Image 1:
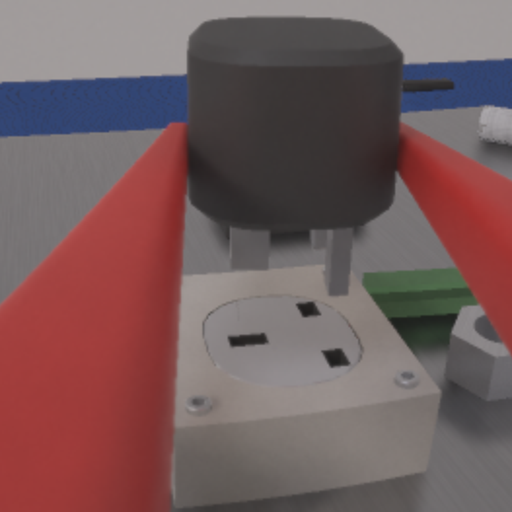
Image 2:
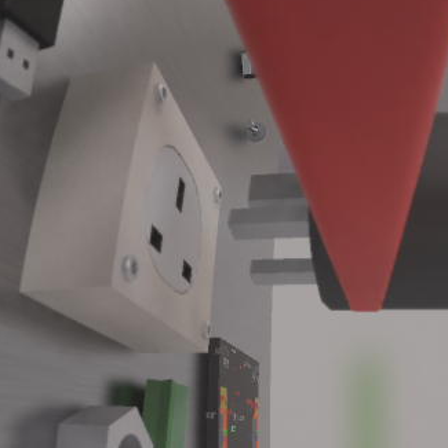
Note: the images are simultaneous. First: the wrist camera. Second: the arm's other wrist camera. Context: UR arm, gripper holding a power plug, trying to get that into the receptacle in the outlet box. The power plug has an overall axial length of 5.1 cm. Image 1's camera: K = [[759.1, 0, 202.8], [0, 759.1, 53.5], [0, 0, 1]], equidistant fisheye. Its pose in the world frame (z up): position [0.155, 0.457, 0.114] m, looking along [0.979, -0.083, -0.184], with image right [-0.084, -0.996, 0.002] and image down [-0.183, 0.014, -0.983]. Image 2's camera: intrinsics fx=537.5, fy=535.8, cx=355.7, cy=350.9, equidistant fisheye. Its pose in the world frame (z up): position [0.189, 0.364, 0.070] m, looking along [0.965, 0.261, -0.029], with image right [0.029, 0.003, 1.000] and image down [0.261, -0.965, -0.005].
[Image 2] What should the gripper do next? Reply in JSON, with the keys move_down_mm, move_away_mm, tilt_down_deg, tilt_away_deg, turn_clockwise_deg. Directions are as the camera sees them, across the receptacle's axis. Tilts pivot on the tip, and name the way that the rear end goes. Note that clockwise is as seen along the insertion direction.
{"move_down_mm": 0.1, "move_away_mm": 0.0, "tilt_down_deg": 0, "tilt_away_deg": 0, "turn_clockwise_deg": -9}
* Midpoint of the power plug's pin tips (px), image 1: (284, 267)
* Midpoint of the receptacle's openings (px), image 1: (281, 336)
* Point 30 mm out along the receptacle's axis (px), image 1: (286, 215)
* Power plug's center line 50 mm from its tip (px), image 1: (291, 37)
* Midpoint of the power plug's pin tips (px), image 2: (246, 217)
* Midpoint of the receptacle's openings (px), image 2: (177, 221)
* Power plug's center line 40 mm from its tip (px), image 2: (413, 213)
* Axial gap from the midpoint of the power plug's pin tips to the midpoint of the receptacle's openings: 17.8 mm
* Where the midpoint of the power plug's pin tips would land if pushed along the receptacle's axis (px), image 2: (177, 221)
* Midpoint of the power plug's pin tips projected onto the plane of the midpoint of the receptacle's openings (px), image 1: (280, 336)
